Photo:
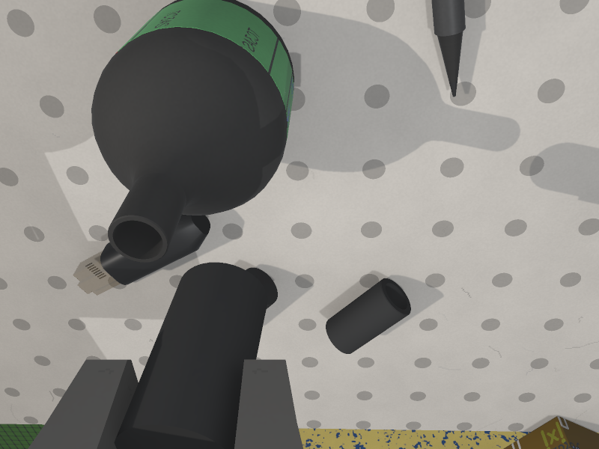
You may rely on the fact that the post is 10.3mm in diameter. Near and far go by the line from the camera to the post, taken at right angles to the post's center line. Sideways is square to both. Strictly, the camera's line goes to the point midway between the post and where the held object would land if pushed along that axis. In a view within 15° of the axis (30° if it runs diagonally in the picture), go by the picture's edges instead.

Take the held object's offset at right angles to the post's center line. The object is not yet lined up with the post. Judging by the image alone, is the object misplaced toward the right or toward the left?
Toward the right

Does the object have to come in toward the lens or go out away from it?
in

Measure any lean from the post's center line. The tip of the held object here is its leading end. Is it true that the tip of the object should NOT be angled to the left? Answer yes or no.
no

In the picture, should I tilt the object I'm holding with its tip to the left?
Yes

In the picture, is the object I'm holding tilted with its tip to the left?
No
